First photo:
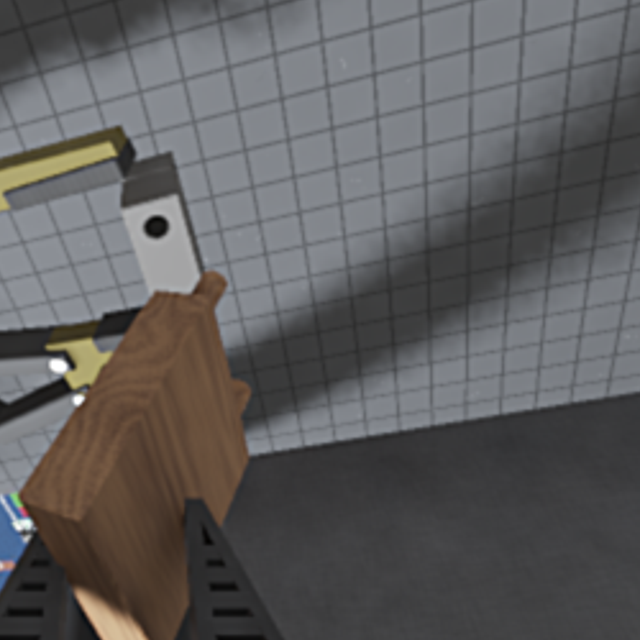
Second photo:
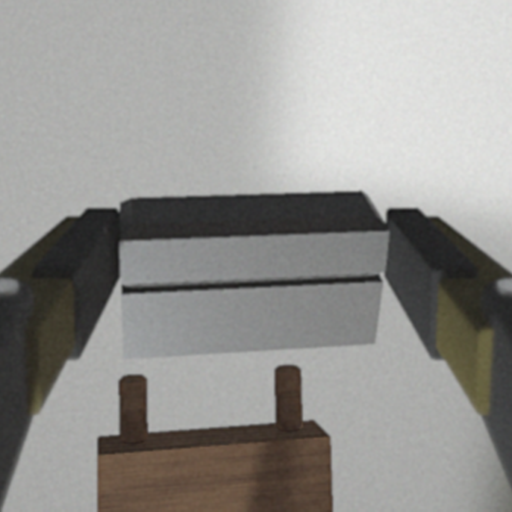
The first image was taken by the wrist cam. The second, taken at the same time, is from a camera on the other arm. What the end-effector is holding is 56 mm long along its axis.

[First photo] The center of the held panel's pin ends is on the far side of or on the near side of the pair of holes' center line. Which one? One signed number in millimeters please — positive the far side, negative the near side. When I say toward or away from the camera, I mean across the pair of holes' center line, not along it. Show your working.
The first photo: tip at [228, 336], pair of holes at [174, 282]
The second photo: tip at [211, 371], pair of holes at [246, 330]
Let g be the gap along the axis, d the offset away from the first photo's camera, and s the offset to the right in the first photo
s ≈ 9.5 mm
In the first photo it looks 11.9 mm out along the axis: 0.57 g + 0.82 d - 0.05 s = 11.9
In the second photo it looks 7.9 mm out along the axis: 0.79 g + 0.17 d - 0.58 s = 7.9
Solving: g = 16.1 mm, d = 3.9 mm
=> 3.9
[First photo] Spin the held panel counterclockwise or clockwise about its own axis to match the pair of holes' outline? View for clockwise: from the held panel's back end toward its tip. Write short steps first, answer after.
Across its tip, its midline runs from [216, 334] to [240, 338]
Matched to the pair of holes, that would run from [217, 334] to [240, 337]
So it's rolled about 2° clockwise
=> Counterclockwise
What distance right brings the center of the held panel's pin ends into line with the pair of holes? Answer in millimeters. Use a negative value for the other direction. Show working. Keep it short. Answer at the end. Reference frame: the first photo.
Tip at [228, 336], pair of holes at [174, 282]
Gap along the axis ≈ 16.1 mm
Pushed straight in, it lands at [219, 289]
Its miss has a component of 43.2 px right
Scale that way ≈ 4.53 px/mm
Offset = 43.2 / 4.53 = 9.5 mm
=> -9.5
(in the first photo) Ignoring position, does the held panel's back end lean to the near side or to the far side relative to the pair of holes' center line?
Far side
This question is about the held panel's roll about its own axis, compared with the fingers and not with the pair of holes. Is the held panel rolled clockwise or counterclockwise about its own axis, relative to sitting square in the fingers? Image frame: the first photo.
Counterclockwise
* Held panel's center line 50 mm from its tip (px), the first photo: [113, 558]
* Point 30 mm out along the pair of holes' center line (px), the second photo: [240, 461]
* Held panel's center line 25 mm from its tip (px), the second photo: [214, 507]
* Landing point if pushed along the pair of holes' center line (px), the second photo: [213, 300]
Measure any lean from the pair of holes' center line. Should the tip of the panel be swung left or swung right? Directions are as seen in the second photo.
It should be swung right.
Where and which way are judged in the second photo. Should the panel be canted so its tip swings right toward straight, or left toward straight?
Right
